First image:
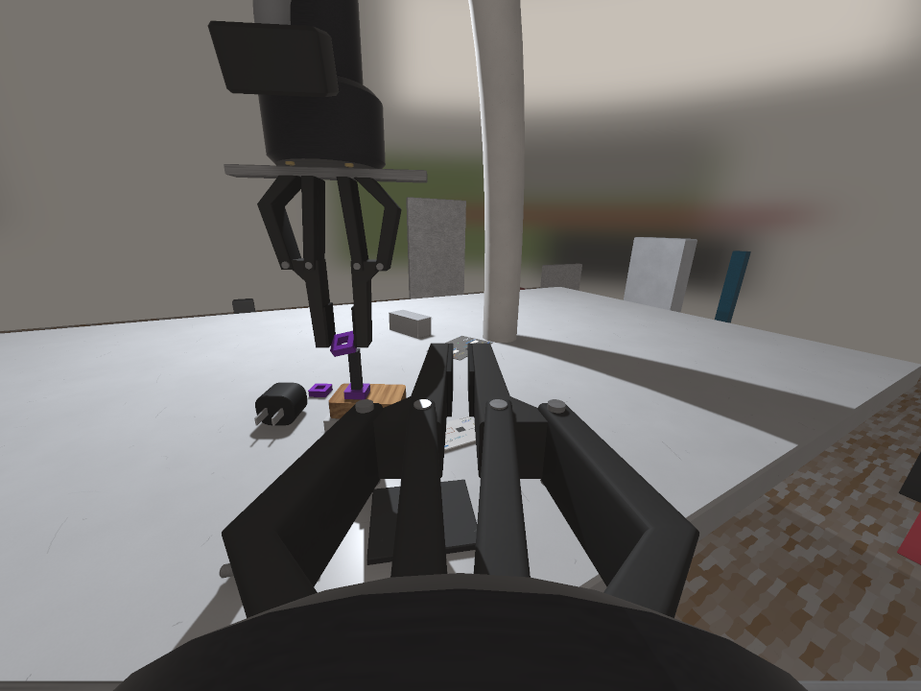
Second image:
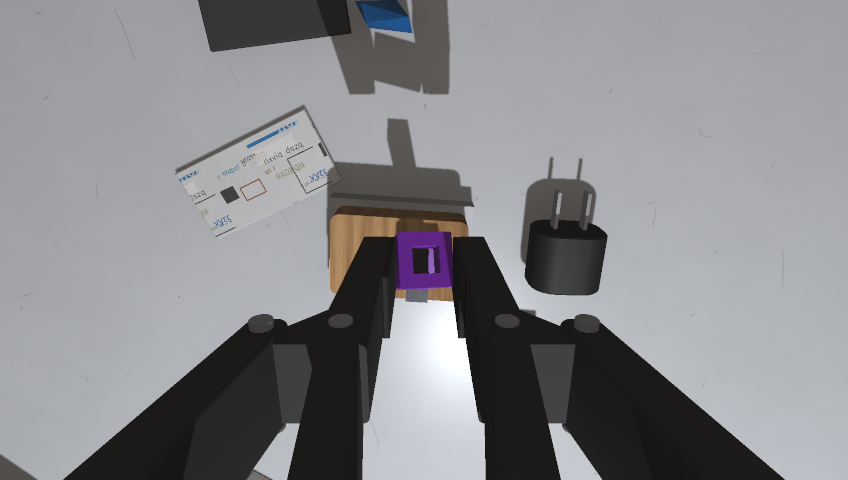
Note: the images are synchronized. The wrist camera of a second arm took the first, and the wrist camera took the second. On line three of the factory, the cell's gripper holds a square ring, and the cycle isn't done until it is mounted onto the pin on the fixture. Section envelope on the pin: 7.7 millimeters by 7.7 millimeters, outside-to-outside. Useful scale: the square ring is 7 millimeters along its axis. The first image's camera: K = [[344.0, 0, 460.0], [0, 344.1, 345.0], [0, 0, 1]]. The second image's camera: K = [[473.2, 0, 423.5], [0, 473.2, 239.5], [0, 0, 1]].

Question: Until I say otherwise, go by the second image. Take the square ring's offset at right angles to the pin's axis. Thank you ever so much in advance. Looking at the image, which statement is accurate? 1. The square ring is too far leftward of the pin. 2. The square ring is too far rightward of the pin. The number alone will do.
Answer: 2
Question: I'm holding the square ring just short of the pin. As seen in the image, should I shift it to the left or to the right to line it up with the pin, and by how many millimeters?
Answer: To the left, 1.1 mm
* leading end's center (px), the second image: (421, 261)
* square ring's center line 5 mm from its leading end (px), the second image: (425, 260)
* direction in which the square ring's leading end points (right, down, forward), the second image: [-0.25, 0.16, 0.96]
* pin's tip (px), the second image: (417, 292)
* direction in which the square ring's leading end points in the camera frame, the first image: [0.21, 0.67, 0.72]
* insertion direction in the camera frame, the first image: [-0.02, 0.94, 0.33]
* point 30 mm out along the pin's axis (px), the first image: (350, 313)
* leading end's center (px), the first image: (346, 346)
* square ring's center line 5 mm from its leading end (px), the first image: (343, 342)
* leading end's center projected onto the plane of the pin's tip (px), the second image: (421, 253)
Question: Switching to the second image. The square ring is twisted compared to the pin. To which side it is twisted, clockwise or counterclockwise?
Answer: Counterclockwise
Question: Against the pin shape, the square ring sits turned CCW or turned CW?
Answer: CCW
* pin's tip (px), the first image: (353, 349)
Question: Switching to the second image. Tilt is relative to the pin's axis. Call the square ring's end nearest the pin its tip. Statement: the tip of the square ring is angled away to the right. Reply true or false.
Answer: false
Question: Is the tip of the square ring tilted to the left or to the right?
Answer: The tip is tilted to the left.
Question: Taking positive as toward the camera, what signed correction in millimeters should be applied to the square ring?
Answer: -14.0 mm
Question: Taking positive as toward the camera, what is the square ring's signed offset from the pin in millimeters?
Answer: +14.0 mm
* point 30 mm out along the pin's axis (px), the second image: (415, 336)
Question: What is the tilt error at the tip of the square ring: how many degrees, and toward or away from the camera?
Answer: 28° away from the camera
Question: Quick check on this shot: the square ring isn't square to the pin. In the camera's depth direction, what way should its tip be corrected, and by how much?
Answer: Toward the camera, 28°
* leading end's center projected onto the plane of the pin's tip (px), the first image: (347, 356)
